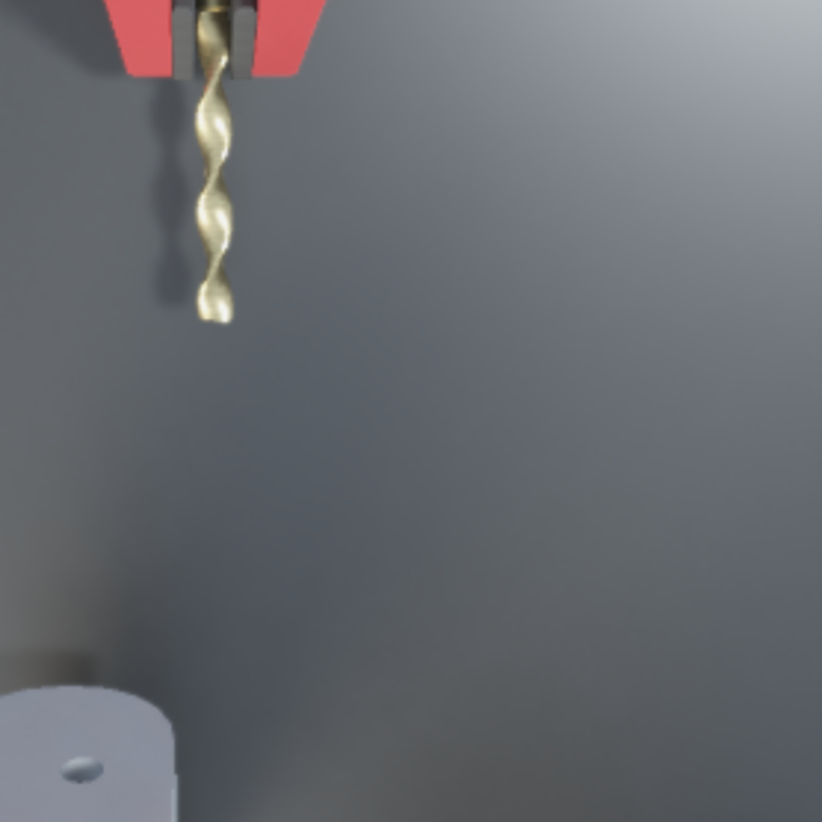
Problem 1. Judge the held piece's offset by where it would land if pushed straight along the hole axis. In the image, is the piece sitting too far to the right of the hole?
Yes
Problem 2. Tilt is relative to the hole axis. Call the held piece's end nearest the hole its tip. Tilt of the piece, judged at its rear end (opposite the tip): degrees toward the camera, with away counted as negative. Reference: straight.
2°
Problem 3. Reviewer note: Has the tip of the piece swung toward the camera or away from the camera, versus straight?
The tip has swung 2° away from the camera.
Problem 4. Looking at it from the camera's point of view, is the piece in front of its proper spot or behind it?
behind
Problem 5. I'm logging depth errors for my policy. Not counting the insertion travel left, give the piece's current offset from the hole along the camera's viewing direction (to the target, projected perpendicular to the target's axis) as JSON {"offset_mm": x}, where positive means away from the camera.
{"offset_mm": 13.9}
